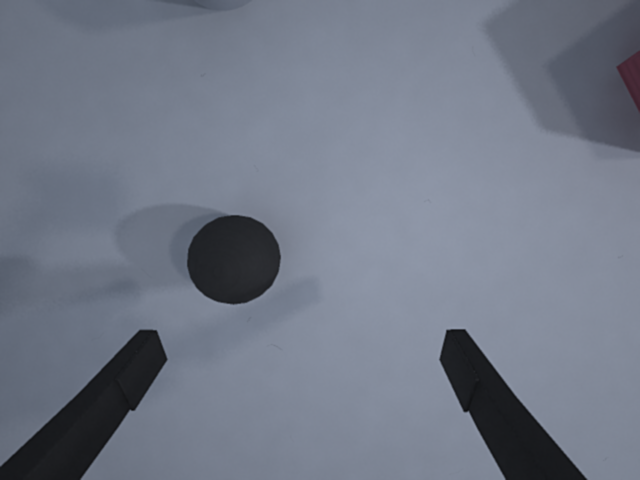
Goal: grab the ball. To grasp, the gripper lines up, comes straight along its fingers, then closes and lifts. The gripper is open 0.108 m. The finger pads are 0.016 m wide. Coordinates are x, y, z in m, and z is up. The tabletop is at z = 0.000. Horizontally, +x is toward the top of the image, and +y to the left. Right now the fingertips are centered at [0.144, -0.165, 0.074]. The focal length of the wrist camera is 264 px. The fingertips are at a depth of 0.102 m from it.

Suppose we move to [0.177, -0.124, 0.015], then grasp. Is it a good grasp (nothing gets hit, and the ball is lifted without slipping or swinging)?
Yes

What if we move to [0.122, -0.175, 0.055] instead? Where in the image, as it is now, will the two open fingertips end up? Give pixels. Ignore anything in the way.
[212, 364] and [442, 364]

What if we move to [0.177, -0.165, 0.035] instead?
[201, 244] and [414, 242]

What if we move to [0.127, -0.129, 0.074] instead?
[80, 382] and [347, 383]
